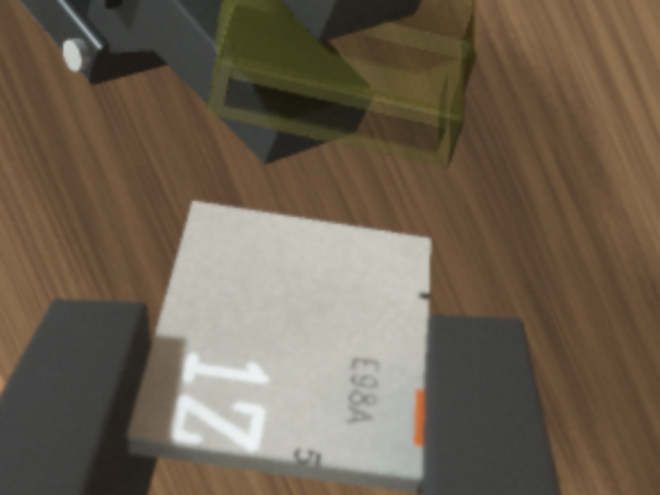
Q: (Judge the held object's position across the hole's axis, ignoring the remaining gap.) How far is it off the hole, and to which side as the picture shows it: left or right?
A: 0.7 mm to the left

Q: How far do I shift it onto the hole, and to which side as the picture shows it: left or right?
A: 0.7 mm to the right

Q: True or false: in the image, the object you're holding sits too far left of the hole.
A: True

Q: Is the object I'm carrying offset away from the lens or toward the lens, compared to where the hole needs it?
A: It's offset toward the lens.

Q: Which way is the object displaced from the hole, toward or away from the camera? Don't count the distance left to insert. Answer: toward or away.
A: toward

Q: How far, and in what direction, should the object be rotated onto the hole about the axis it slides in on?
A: 4 degrees clockwise

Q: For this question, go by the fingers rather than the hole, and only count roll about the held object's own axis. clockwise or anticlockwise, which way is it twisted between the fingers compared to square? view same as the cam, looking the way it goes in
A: clockwise

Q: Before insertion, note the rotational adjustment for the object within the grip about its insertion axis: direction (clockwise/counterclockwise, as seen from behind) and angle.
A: Counterclockwise, 8°
